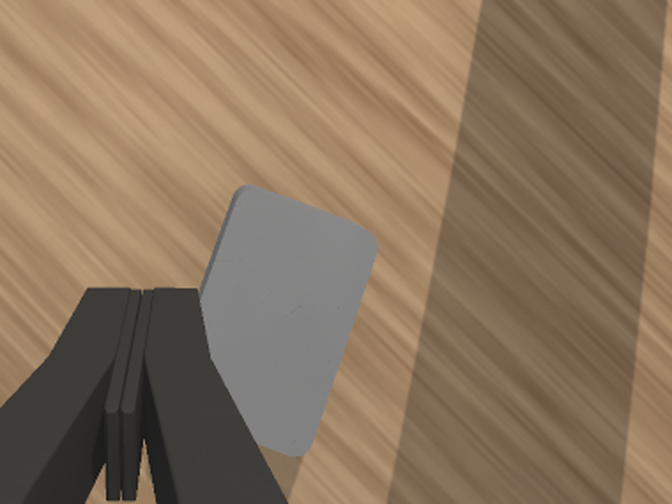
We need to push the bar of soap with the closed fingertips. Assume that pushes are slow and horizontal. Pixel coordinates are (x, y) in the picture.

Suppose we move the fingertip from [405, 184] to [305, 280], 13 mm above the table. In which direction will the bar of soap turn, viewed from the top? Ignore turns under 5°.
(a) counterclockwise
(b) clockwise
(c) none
c
